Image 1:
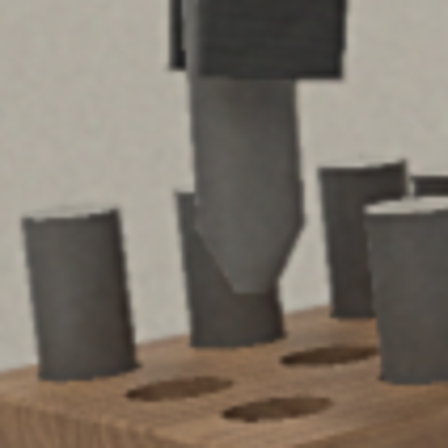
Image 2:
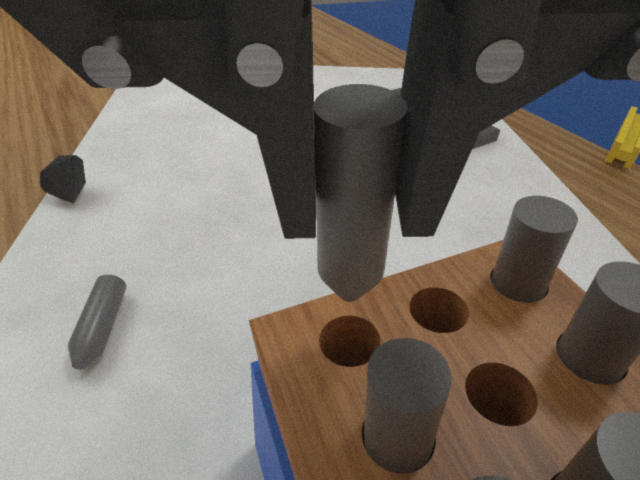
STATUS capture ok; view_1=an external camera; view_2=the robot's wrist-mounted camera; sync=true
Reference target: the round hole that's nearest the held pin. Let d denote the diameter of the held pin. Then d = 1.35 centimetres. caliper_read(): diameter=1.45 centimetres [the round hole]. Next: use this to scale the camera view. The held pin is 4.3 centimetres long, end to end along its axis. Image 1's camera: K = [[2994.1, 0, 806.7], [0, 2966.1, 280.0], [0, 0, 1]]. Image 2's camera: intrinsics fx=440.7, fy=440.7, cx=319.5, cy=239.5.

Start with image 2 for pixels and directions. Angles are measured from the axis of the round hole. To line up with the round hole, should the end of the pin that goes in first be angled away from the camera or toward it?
toward

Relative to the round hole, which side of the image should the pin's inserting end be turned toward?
Right

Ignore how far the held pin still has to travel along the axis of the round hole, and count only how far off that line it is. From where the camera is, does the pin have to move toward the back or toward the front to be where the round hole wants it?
front

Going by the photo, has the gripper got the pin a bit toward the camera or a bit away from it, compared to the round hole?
A bit away from the camera, 1.2 mm.

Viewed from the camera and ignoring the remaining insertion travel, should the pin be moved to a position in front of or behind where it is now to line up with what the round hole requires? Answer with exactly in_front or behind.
in_front
